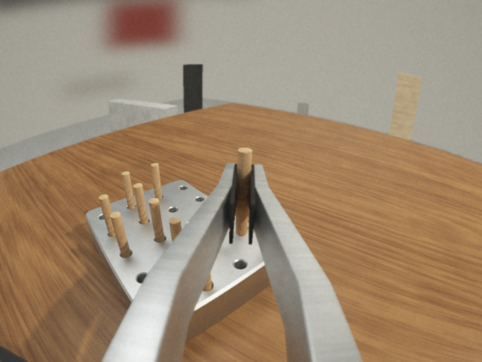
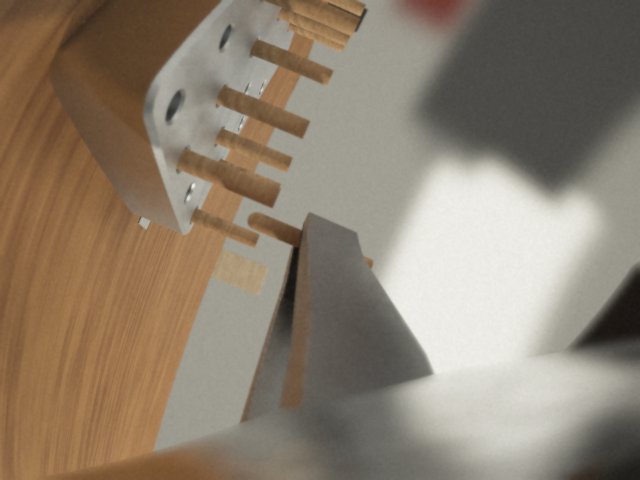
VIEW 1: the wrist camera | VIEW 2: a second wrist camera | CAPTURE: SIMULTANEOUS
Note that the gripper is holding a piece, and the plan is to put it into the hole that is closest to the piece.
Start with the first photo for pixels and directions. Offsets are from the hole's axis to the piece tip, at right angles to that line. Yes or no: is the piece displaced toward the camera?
Yes
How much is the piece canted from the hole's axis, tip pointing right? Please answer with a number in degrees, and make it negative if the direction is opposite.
0
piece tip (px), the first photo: (241, 235)
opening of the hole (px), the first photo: (240, 264)
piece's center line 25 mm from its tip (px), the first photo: (242, 198)
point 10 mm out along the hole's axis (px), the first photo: (240, 253)
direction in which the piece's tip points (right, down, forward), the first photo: [-0.04, 0.89, 0.45]
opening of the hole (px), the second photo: (189, 192)
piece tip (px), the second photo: (248, 217)
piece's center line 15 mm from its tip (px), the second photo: (283, 232)
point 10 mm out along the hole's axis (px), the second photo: (212, 202)
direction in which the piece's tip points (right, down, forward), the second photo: [-0.91, -0.38, -0.18]
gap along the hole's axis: 26 mm
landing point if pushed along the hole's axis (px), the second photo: (188, 192)
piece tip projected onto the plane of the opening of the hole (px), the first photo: (239, 265)
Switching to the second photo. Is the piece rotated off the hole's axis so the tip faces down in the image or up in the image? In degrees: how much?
0 deg
